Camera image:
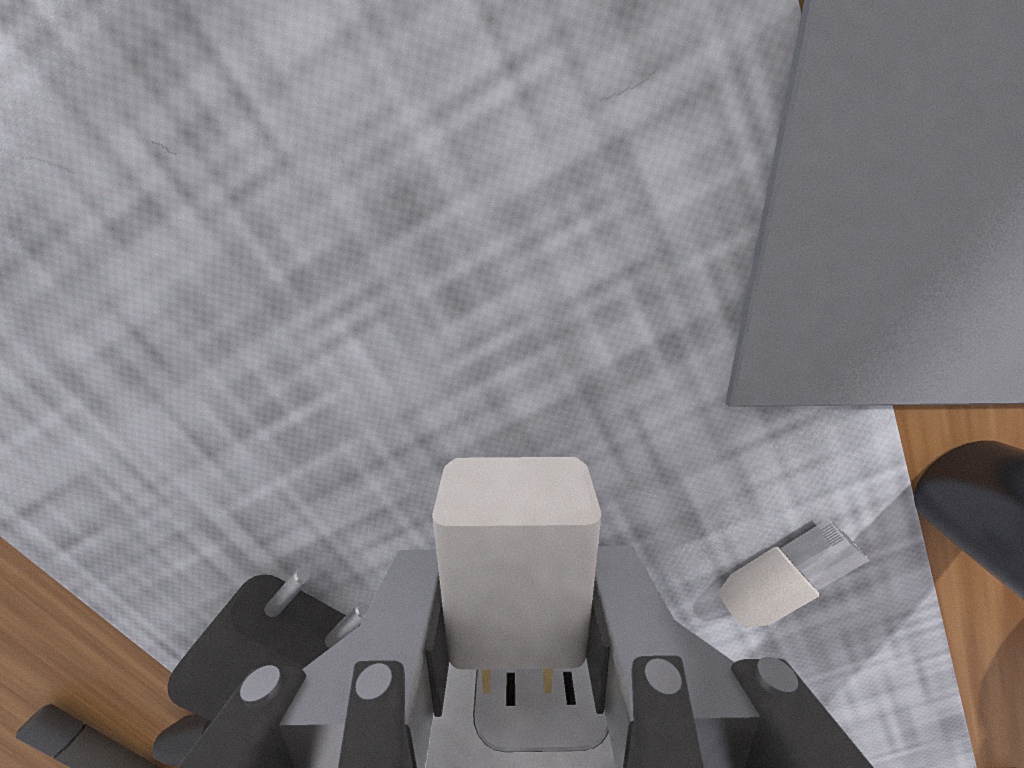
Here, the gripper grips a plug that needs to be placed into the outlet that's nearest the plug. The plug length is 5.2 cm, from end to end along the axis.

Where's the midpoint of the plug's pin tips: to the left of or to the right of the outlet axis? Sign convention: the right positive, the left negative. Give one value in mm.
-5.0
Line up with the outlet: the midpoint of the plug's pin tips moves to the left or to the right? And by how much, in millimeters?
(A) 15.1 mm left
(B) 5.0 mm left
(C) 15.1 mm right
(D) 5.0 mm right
D
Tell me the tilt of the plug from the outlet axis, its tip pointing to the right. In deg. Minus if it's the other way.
-1
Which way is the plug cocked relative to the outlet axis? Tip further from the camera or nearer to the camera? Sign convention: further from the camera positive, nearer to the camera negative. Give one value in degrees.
3
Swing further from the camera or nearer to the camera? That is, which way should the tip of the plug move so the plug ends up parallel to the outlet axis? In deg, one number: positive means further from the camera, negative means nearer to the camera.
-3
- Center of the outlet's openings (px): (539, 688)
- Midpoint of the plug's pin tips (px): (516, 678)
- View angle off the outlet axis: 32 degrees
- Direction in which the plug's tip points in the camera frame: [0.01, 0.91, 0.41]
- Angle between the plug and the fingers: 87 degrees
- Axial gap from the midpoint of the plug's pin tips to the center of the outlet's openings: 3.1 mm
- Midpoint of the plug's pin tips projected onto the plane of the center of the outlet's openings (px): (517, 687)
